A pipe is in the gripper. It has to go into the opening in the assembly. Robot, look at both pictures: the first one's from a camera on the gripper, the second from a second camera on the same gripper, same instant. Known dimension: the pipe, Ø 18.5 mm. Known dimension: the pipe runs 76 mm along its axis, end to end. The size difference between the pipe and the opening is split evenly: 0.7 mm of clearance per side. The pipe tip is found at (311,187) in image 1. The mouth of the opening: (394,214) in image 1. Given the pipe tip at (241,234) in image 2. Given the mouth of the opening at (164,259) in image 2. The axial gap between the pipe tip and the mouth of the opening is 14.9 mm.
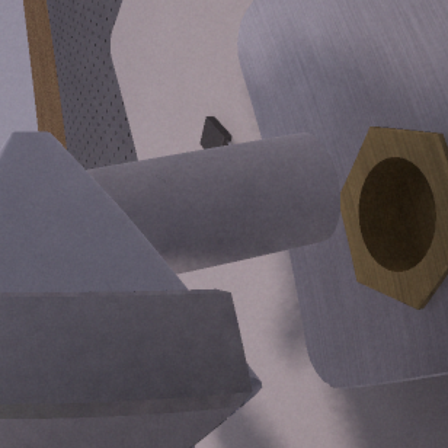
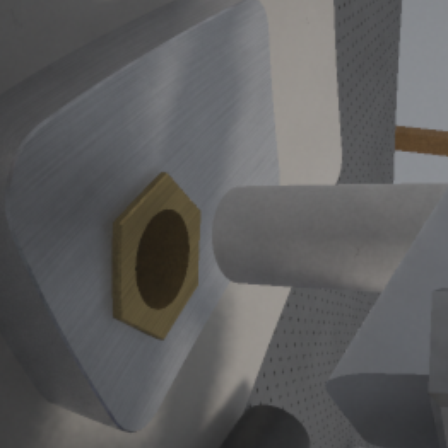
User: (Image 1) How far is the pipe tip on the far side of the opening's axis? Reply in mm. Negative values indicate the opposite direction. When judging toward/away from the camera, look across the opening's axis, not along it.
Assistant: 5.5
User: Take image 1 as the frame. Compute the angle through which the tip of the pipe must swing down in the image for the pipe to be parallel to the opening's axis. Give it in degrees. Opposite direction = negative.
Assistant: 7
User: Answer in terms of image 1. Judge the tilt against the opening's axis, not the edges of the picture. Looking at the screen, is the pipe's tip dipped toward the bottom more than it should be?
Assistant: No
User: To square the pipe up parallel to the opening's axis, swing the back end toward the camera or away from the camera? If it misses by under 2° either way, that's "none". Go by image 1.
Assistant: toward
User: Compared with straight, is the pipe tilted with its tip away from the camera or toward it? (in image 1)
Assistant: It's tilted with its tip toward the camera.
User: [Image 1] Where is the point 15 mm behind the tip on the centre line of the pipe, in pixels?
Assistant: (232,203)
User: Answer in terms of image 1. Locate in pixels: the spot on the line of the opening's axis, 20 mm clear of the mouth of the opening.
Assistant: (309,221)
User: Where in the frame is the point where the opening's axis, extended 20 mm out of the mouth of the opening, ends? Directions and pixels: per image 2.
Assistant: (253,276)
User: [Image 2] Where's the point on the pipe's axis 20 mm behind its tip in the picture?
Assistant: (334,237)
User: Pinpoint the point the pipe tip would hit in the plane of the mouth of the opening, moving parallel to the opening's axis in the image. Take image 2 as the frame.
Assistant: (176,224)
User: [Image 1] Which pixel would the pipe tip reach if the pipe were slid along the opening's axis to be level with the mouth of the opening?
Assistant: (372,185)
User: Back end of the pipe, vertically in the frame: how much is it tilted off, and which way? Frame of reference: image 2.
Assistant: 5°, up
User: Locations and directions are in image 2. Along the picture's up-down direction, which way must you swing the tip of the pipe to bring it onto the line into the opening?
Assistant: Upward
